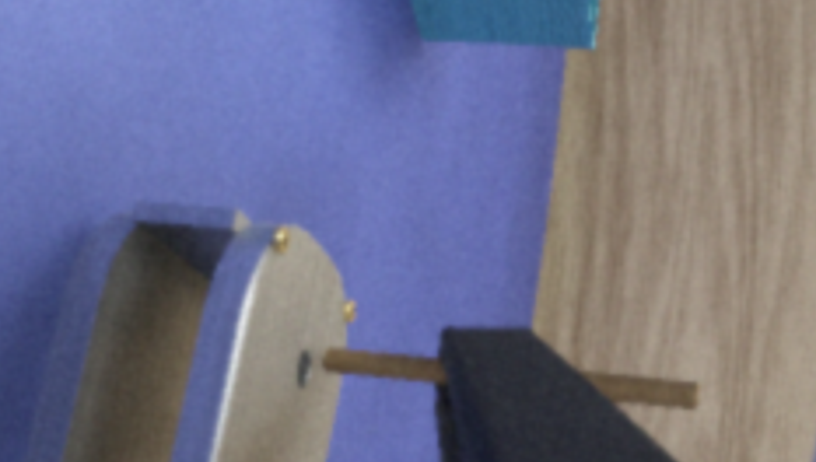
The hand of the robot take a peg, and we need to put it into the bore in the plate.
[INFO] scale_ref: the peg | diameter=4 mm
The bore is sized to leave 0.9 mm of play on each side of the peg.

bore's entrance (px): (304, 368)
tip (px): (325, 359)
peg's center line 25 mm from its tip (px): (480, 374)
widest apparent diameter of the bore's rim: 37 px
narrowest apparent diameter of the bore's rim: 12 px
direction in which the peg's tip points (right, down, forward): [-0.90, -0.09, 0.43]
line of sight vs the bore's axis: 71°
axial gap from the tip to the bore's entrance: 1.7 mm
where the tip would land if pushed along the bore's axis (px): (315, 358)
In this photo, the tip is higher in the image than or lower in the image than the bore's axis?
higher
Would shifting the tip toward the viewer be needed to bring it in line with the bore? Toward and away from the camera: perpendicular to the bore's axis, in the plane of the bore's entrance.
yes
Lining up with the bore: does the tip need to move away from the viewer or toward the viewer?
toward
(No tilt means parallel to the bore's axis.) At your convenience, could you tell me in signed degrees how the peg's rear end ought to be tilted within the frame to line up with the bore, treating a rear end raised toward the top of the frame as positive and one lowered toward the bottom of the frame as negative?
-2°
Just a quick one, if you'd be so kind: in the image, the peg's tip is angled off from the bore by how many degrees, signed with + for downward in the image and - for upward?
+2°
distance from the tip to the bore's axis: 5.2 mm
